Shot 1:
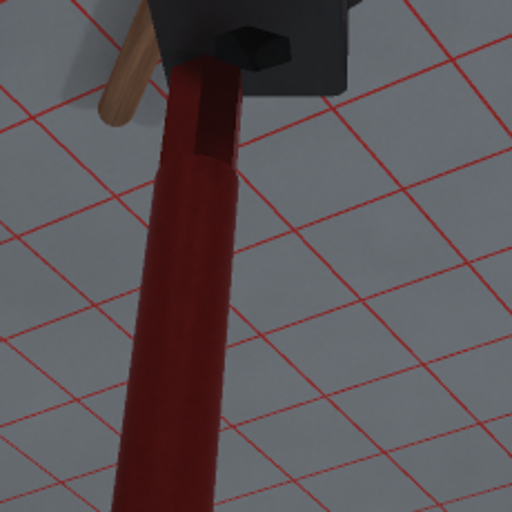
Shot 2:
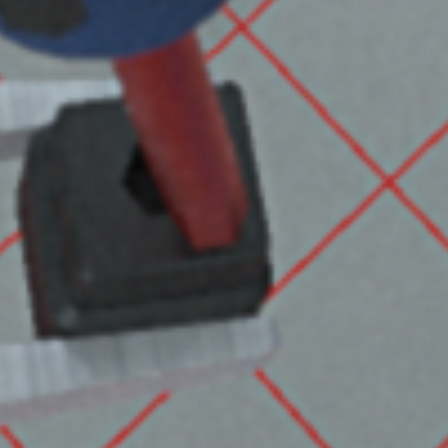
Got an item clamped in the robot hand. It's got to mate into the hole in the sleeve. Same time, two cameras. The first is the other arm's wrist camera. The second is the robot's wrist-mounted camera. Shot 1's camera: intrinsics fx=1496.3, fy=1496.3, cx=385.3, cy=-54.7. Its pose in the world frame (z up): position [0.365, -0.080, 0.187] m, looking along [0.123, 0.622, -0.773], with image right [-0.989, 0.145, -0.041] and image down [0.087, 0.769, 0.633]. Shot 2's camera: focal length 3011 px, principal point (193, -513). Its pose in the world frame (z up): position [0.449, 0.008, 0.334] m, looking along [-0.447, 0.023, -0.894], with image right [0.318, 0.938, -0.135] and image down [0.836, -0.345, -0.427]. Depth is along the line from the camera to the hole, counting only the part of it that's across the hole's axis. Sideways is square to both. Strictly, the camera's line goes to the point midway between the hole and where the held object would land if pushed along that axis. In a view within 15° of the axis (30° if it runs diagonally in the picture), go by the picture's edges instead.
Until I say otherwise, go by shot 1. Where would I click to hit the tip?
(207, 77)
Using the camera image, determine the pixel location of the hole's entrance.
(251, 49)
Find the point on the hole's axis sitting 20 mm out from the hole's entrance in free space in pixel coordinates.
(235, 306)
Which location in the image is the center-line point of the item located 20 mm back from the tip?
(184, 300)
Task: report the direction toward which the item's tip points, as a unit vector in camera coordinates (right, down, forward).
[-0.01, -0.67, 0.74]
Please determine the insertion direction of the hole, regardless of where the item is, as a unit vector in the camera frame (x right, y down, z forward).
[0.00, -0.82, 0.58]
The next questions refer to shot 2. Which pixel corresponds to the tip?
(211, 213)
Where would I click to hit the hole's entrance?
(163, 177)
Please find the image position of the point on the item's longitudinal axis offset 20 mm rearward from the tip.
(184, 136)
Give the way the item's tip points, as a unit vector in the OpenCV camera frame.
[0.10, 0.48, 0.87]
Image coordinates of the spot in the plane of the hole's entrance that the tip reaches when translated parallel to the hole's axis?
(210, 216)
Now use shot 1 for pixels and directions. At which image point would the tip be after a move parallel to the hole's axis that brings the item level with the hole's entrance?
(208, 70)
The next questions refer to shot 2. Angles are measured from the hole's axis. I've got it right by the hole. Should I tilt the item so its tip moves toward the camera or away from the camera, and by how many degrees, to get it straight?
Tip toward the camera, 6°
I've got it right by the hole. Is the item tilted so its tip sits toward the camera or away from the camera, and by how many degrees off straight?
Tip away from the camera, 6°
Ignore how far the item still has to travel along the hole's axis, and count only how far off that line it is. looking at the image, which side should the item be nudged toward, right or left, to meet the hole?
left
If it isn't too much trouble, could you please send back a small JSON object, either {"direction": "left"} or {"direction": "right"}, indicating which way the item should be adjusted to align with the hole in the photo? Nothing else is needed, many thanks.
{"direction": "left"}
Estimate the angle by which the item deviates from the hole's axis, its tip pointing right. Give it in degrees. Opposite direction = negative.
+11
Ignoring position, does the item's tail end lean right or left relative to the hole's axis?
left
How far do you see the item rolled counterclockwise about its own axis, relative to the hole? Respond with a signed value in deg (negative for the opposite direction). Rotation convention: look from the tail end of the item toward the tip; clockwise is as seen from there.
-1
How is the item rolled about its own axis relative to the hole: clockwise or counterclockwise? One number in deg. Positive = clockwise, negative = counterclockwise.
+1
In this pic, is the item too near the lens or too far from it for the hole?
Too near
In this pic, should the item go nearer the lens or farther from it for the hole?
Farther
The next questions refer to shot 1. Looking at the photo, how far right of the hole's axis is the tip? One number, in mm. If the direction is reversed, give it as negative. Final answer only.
-3.1
